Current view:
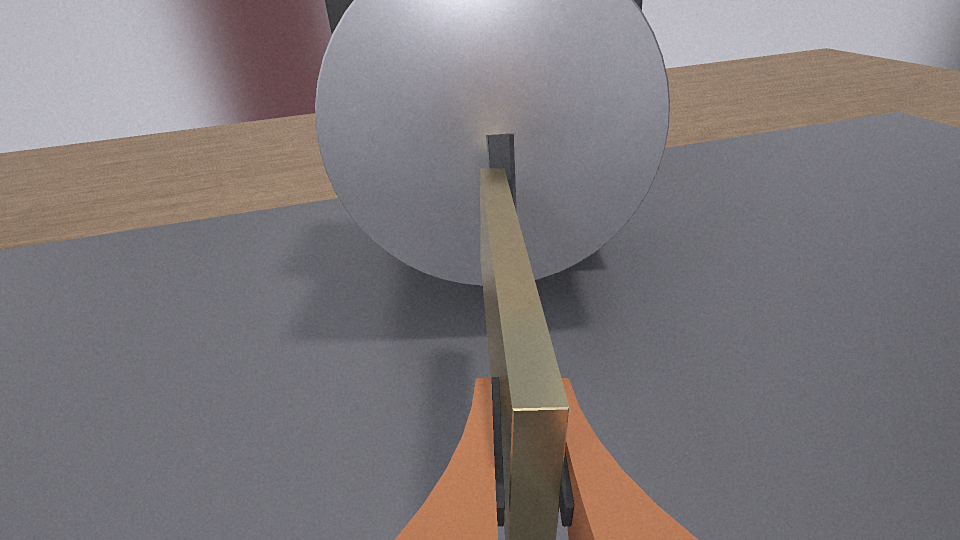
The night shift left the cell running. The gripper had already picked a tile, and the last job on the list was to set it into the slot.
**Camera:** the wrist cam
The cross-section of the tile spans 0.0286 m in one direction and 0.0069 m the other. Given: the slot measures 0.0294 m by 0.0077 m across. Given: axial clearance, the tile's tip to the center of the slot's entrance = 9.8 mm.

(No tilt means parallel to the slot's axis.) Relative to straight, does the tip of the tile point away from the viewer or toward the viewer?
away

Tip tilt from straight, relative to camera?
3° away from the camera.

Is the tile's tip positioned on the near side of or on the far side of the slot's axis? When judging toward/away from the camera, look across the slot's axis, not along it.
Far side

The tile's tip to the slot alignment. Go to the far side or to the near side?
Near side

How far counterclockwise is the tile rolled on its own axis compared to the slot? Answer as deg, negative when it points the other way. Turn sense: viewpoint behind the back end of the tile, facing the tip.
-4

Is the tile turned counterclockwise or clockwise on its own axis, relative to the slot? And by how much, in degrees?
4° clockwise

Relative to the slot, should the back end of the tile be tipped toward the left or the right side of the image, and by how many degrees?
Toward the left side, 2 degrees

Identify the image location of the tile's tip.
[491, 214]

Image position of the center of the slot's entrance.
[503, 182]

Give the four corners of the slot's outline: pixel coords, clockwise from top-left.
[487, 136], [513, 134], [517, 224], [493, 226]

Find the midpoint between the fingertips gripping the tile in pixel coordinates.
[521, 386]

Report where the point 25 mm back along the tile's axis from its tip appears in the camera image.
[497, 250]

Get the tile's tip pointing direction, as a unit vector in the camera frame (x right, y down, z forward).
[-0.04, -0.46, 0.89]

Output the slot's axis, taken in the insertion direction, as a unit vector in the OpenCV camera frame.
[0.00, -0.52, 0.86]

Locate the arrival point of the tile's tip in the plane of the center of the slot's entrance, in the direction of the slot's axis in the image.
[491, 201]

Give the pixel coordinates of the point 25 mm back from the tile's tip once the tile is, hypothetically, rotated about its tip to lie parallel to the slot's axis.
[493, 256]
